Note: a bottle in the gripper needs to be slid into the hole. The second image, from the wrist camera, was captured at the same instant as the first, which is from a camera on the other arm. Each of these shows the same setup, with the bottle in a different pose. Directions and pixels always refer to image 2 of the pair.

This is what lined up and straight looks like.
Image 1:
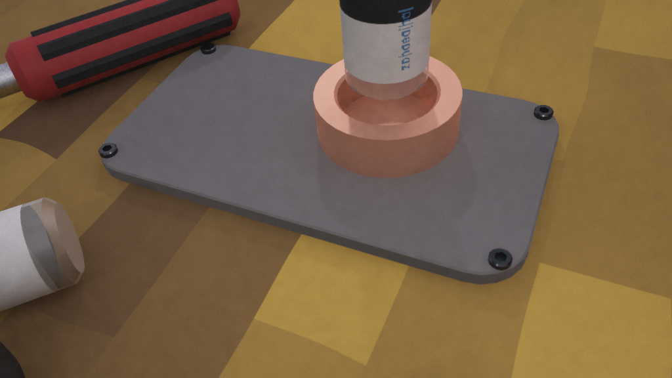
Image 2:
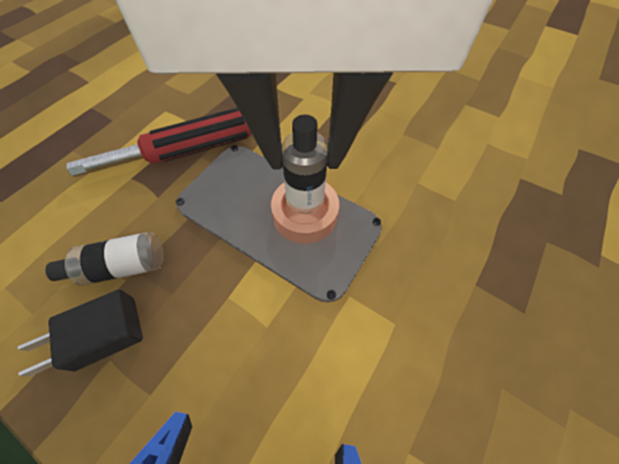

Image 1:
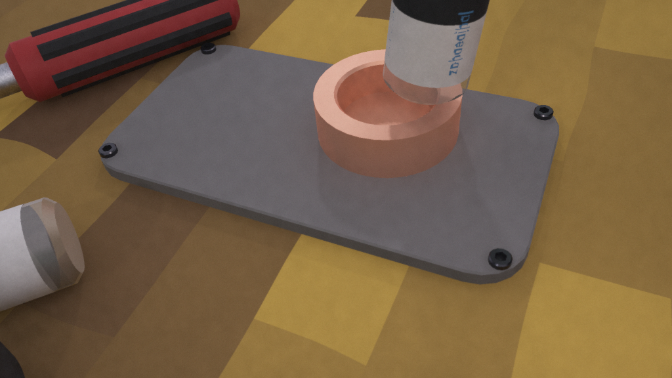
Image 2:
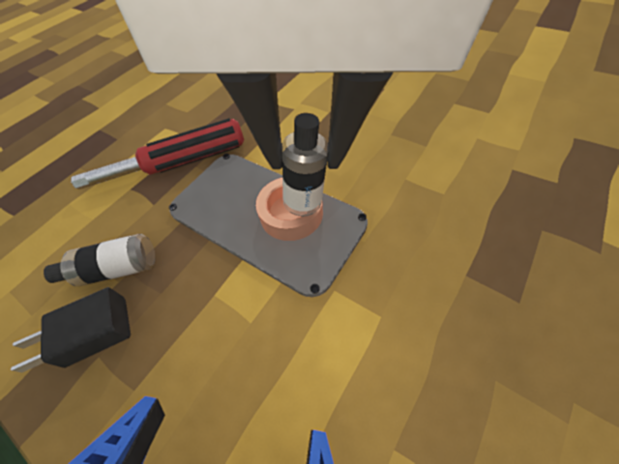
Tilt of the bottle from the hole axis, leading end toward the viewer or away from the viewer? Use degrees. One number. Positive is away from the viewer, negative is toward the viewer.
1
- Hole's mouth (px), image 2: (288, 200)

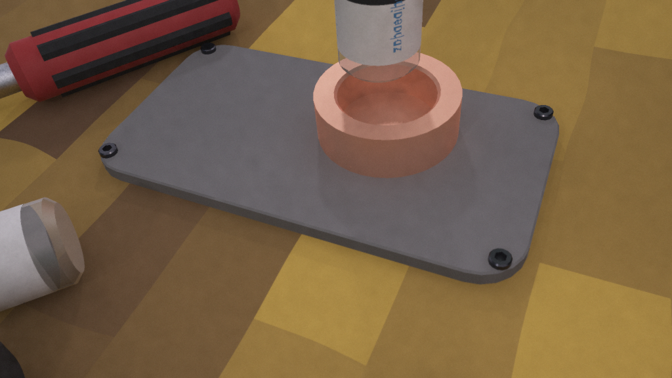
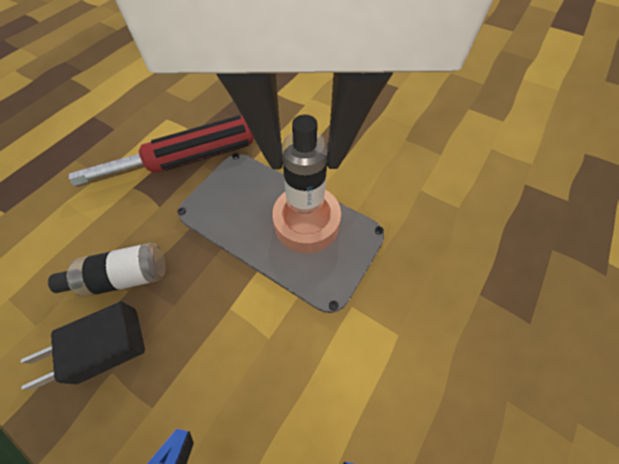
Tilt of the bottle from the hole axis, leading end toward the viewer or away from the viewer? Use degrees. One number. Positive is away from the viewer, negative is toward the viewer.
0
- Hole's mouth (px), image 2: (306, 212)

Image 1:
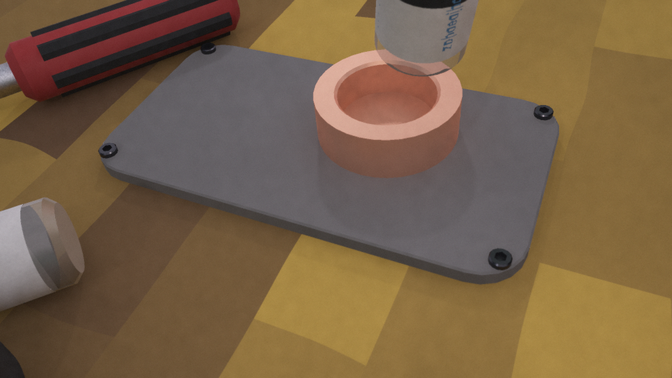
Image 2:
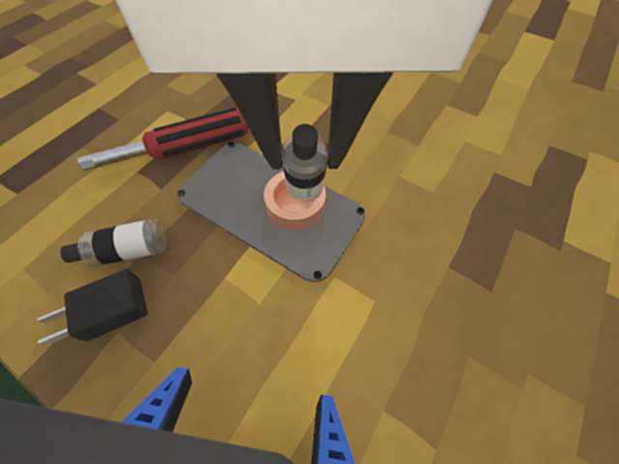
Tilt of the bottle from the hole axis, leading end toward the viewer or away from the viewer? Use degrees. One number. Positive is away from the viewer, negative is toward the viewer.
16
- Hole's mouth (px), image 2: (294, 193)

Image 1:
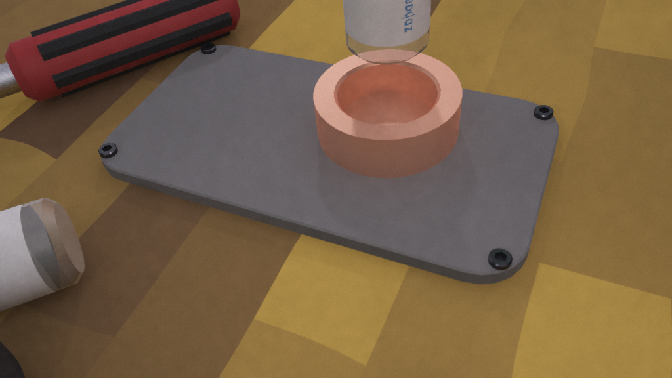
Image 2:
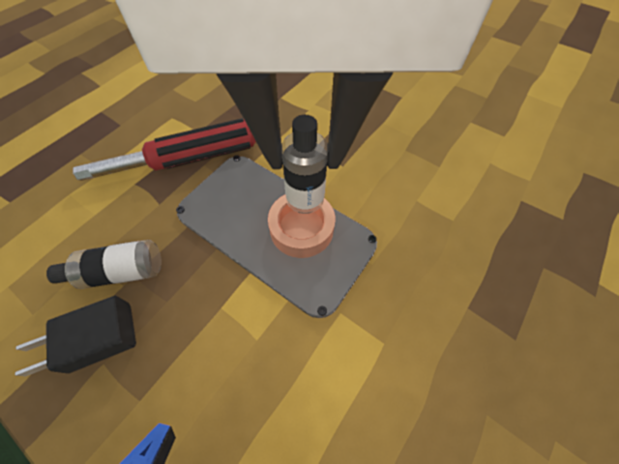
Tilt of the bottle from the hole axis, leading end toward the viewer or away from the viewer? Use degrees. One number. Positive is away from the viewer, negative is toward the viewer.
0
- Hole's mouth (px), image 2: (301, 218)
